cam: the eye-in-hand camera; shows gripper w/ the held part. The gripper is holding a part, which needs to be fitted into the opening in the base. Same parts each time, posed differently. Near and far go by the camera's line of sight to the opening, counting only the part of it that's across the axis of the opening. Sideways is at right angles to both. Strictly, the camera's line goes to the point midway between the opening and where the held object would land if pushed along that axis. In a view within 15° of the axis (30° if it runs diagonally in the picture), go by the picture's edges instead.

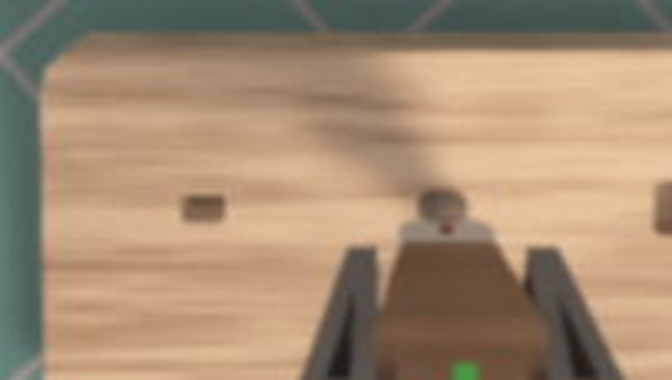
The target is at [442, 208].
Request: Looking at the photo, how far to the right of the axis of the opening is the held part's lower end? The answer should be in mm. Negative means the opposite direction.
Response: 0.0

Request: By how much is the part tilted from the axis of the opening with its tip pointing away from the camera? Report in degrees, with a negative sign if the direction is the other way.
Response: 0

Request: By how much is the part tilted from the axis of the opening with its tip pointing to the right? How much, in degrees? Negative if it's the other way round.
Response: 0

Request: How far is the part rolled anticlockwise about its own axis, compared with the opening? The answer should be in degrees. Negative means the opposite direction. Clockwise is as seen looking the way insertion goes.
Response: 0

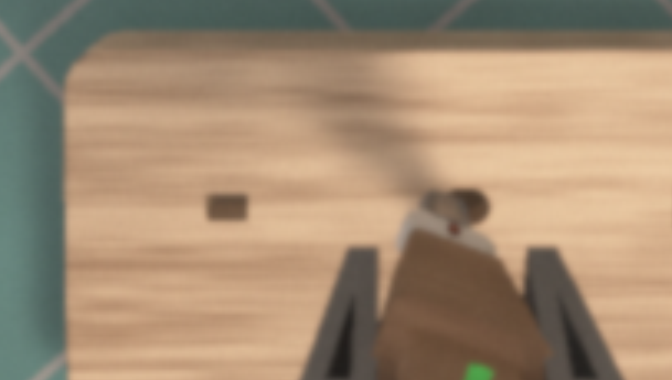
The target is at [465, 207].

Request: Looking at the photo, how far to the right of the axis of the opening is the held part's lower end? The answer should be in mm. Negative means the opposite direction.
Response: -3.1

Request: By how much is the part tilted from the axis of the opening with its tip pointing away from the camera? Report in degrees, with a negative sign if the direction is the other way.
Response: 0

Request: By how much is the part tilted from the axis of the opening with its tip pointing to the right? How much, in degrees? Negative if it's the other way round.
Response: 0

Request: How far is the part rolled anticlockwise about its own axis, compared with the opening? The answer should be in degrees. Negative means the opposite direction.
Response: -21

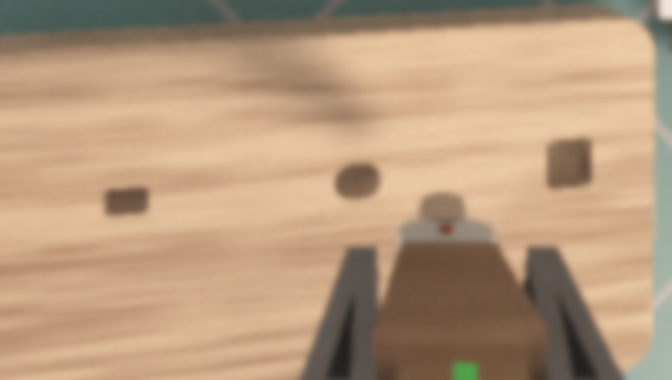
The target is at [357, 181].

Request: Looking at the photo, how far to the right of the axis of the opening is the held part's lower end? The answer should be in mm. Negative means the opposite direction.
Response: 8.0

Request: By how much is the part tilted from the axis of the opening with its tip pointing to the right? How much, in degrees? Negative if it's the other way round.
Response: 11

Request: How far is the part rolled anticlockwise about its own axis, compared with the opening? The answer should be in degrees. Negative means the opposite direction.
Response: 0

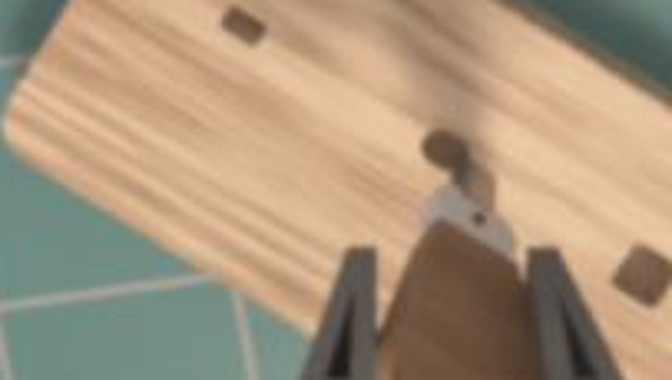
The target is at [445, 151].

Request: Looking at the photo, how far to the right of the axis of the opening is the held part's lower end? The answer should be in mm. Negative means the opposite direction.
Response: 3.7

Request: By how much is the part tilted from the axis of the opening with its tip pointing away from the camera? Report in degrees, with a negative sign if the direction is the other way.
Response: -8

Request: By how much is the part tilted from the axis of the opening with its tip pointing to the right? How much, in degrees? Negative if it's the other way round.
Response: 5

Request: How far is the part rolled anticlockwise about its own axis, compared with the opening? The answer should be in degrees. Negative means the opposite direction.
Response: 0

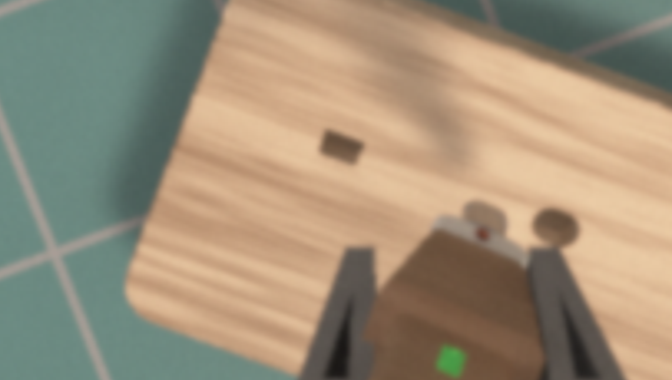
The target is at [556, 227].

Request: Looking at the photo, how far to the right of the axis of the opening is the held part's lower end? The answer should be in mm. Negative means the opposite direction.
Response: -9.1

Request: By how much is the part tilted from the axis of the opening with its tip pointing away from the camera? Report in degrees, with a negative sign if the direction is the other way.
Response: 6

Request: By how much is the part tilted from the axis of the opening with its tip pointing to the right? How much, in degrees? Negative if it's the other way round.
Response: 9

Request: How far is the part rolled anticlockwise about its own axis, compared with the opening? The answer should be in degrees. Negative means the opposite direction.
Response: 2

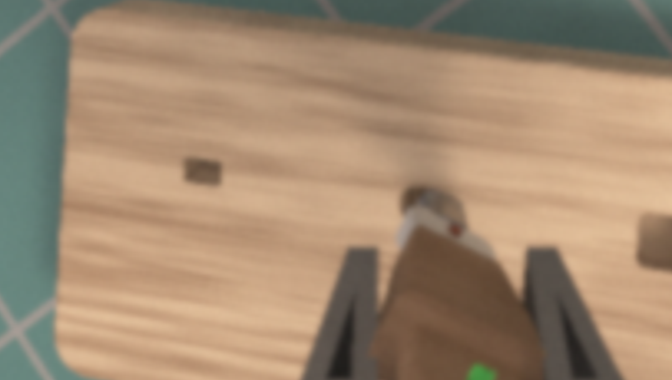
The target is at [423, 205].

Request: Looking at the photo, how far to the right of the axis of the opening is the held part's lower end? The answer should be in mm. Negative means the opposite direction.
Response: 2.3

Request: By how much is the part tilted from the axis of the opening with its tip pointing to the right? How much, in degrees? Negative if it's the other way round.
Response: -13

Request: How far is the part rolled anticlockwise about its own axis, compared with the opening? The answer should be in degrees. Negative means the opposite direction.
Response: -23

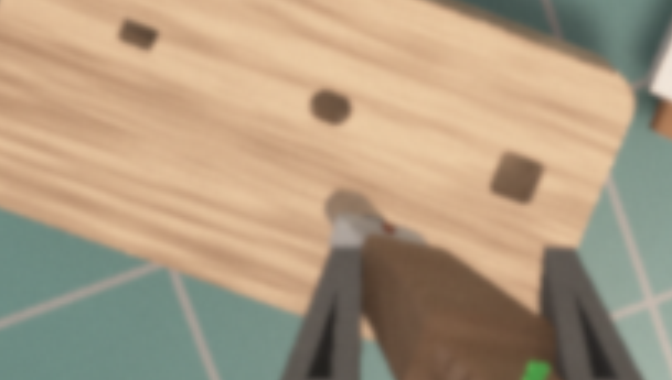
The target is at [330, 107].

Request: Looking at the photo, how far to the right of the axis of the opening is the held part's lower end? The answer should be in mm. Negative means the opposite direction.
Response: 1.2

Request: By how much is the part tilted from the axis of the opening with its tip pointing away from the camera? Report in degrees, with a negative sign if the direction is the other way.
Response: -3

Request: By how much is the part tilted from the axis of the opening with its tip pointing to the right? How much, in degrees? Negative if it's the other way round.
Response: -20

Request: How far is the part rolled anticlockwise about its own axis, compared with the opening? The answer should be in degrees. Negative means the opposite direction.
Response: 0

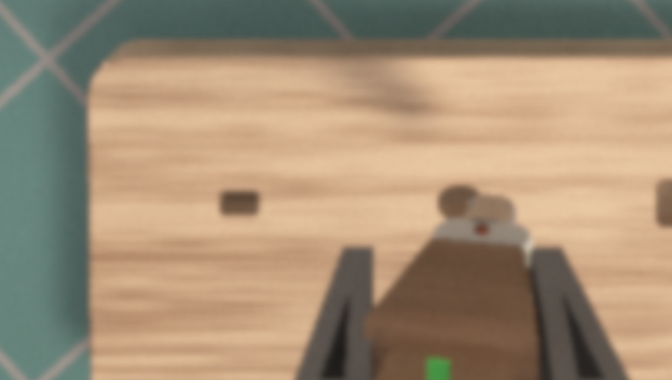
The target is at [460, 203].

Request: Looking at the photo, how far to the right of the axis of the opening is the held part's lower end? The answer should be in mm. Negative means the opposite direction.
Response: 4.2

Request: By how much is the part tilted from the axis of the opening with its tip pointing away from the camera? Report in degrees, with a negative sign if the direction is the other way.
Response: 2

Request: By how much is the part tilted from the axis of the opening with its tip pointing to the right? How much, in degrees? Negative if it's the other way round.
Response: 11

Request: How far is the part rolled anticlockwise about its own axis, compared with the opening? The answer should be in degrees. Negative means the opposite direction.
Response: 0
